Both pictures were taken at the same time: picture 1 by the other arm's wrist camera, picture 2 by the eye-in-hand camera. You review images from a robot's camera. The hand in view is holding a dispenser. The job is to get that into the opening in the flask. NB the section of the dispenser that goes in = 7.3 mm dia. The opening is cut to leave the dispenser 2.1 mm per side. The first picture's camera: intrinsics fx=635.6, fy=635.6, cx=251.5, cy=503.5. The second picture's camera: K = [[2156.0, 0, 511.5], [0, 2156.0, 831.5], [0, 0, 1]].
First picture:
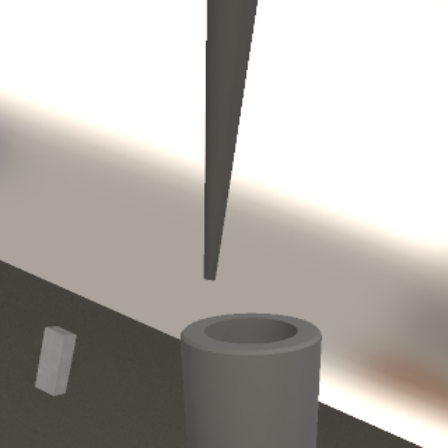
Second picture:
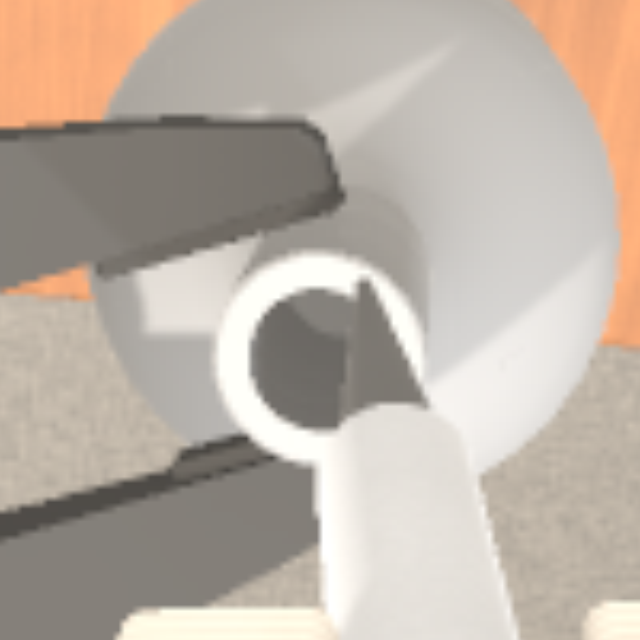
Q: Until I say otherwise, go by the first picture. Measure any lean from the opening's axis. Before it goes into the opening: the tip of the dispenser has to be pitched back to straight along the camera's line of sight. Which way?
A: Away from the lens
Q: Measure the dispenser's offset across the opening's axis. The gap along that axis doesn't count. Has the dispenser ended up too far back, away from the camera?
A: Yes
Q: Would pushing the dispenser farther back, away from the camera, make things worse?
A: Yes
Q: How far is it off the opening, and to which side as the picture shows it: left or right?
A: 5 mm to the left
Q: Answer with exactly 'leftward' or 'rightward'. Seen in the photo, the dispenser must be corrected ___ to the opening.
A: rightward
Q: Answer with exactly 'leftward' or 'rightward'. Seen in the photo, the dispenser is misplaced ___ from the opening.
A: leftward
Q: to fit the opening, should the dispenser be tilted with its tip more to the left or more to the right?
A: right
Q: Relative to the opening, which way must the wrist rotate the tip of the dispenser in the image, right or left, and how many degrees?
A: Right, 7 degrees
